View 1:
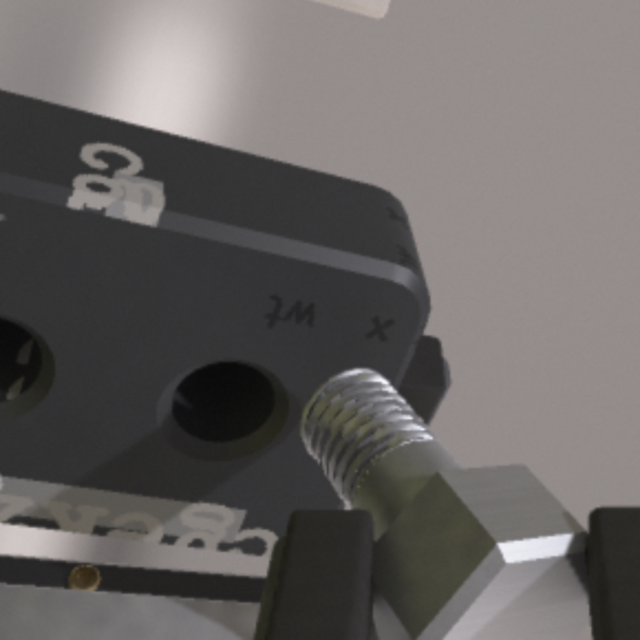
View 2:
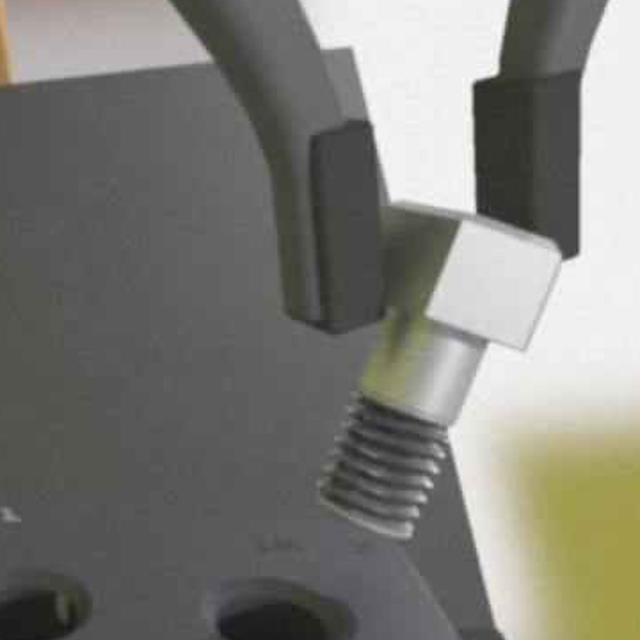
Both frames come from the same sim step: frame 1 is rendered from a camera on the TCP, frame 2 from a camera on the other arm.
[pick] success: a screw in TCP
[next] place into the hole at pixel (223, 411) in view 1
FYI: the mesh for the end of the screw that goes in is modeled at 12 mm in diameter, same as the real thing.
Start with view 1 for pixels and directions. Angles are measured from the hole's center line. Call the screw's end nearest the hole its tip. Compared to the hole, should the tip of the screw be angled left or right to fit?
Right.

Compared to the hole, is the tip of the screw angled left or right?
Left.

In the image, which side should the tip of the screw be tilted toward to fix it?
Right

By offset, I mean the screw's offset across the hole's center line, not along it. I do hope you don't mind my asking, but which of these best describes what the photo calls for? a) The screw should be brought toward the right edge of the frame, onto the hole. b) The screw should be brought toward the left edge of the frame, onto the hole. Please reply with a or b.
b

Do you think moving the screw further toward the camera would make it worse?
Yes
